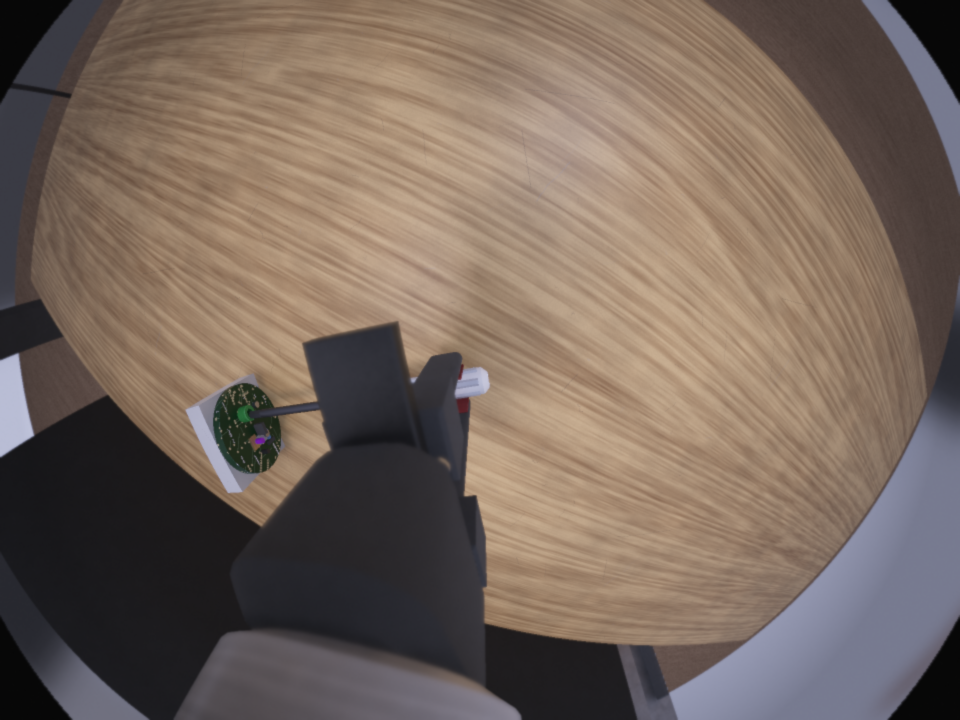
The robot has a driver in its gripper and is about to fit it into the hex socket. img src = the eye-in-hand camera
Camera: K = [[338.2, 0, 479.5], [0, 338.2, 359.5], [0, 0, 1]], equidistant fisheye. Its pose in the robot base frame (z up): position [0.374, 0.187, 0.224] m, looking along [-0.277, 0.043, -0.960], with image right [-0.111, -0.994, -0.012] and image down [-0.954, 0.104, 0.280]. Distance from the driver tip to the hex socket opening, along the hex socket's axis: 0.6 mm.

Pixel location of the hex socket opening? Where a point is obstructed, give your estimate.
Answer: (250, 412)
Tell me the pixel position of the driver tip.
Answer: (251, 415)
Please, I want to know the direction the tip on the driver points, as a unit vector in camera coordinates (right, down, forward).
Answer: [-0.99, 0.16, 0.04]
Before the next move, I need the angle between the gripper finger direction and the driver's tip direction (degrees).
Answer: 90°
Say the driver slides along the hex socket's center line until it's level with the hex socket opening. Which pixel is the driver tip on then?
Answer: (250, 415)
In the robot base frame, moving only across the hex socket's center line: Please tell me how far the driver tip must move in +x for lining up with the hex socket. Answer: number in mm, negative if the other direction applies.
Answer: 1.5
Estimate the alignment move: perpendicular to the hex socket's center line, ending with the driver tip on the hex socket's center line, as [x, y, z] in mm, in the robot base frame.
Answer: [1.5, 0.2, -0.5]
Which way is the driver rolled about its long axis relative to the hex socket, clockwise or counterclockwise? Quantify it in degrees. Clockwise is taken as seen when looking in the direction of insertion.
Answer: Unclear from this view: somewhere between 13° clockwise and 30° counterclockwise. A closer look or another angle would help.
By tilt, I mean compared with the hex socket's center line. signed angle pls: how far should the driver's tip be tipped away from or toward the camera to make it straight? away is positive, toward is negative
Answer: +3°
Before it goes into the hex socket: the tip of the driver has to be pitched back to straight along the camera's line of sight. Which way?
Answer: Away from the lens
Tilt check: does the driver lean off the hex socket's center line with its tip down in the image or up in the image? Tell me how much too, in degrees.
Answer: up, 4°
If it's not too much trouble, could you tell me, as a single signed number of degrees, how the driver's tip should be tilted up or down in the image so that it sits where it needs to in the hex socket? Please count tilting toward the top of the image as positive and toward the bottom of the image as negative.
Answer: -4°
